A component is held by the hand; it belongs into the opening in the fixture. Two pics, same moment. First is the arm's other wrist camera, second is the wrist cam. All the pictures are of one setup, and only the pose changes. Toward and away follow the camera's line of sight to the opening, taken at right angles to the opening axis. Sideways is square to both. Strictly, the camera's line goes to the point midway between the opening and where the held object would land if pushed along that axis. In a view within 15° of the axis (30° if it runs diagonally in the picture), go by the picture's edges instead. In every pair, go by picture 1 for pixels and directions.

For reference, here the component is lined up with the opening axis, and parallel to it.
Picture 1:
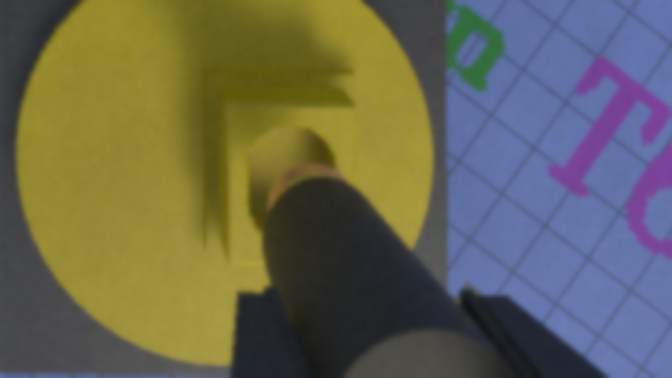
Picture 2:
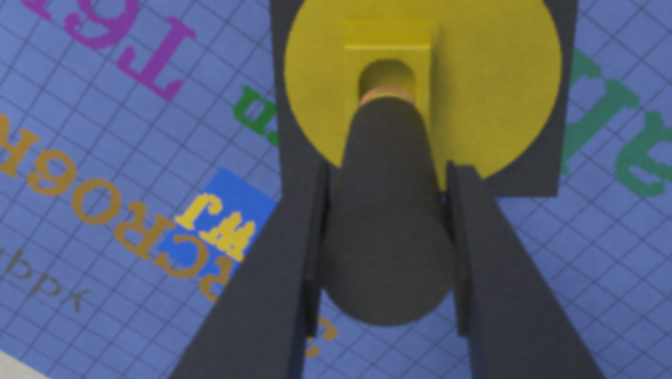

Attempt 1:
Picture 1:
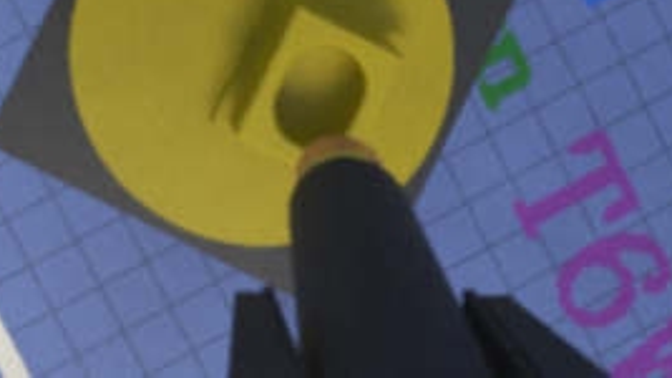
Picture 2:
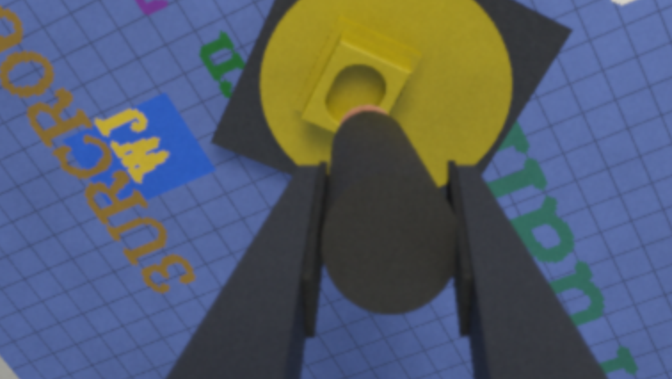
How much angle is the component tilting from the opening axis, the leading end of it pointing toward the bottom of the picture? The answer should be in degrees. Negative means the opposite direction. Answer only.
-10
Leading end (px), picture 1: (341, 187)
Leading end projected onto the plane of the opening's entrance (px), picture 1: (297, 115)

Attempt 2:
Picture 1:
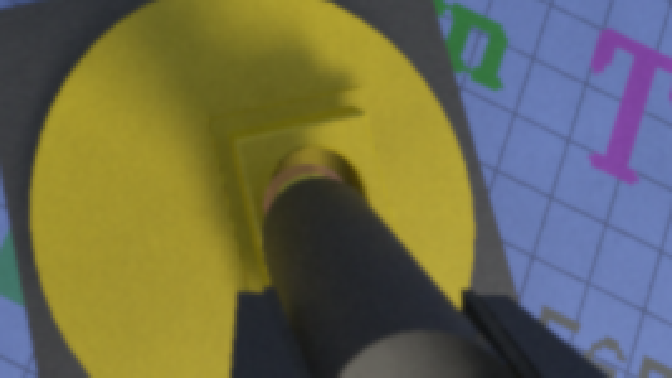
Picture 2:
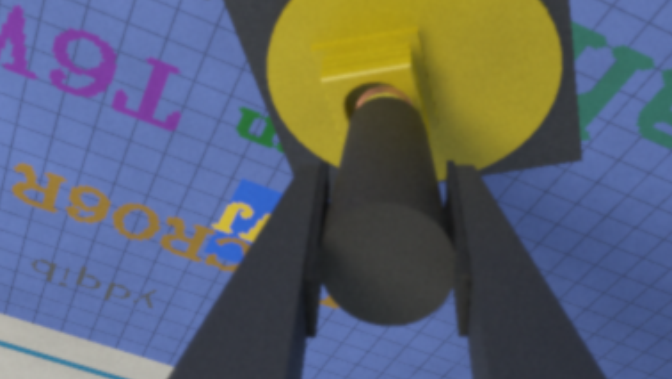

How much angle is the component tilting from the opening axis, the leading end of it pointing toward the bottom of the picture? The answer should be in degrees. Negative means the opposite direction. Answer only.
-13
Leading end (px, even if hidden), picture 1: (310, 220)
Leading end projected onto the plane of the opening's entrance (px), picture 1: (307, 217)

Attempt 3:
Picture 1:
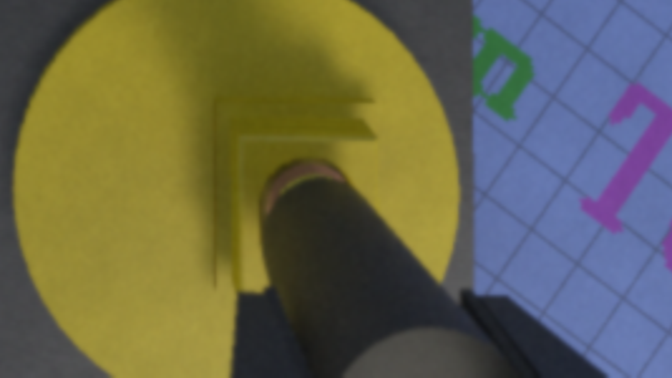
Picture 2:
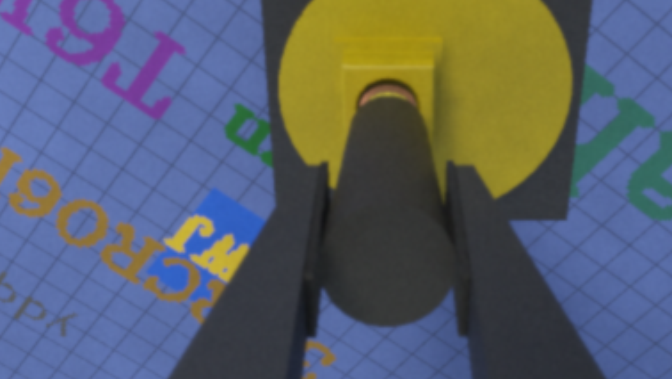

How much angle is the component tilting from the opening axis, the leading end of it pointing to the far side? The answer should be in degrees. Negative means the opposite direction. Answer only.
0
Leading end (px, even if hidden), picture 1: (309, 222)
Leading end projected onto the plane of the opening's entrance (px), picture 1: (309, 221)

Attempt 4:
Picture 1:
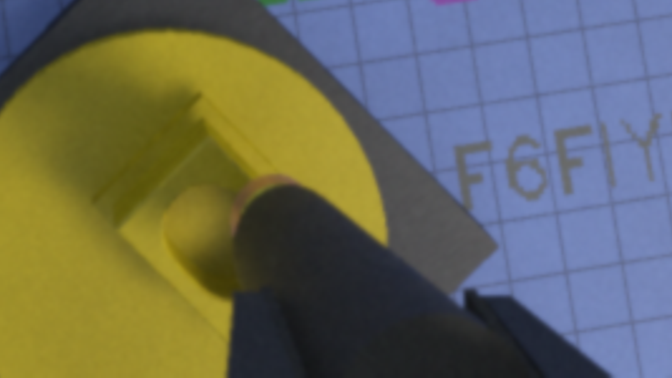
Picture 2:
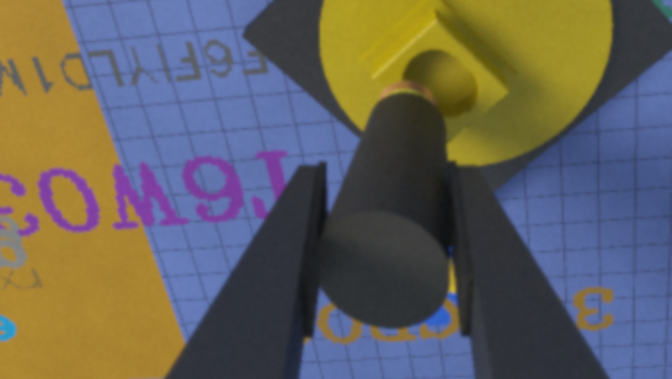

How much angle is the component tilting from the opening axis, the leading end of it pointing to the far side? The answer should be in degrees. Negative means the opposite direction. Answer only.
1
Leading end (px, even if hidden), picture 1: (275, 232)
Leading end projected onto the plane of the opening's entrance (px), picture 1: (268, 215)

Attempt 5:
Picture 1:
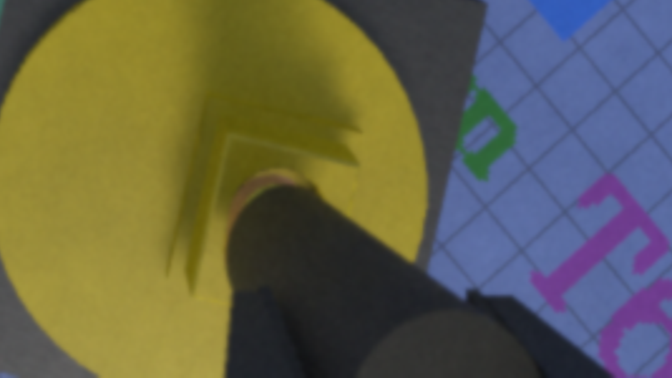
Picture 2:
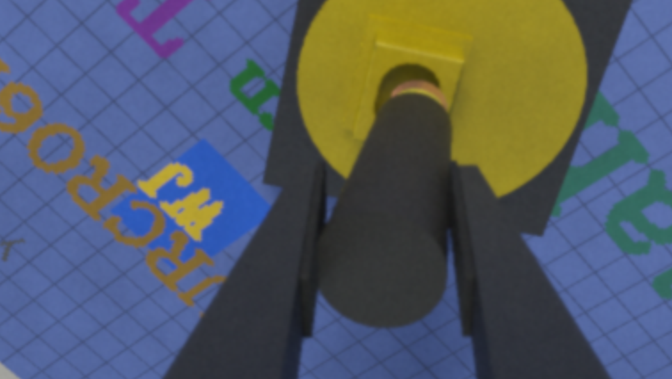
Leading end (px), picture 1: (266, 233)
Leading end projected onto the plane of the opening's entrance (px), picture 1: (261, 223)
